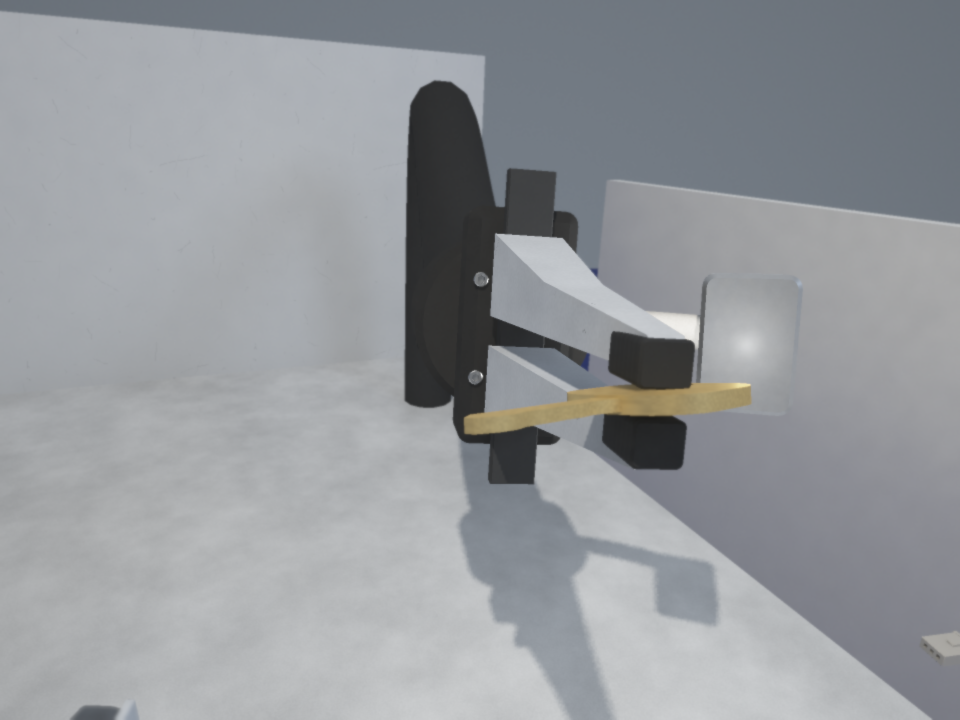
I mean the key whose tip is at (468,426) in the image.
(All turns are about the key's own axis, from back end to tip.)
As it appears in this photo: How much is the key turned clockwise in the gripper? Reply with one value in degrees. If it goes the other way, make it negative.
-10
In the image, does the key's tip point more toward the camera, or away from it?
toward
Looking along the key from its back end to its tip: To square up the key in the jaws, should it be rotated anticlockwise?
yes
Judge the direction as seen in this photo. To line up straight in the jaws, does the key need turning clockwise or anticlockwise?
clockwise
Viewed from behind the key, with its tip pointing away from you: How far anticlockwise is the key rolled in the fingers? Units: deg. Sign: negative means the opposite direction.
-10
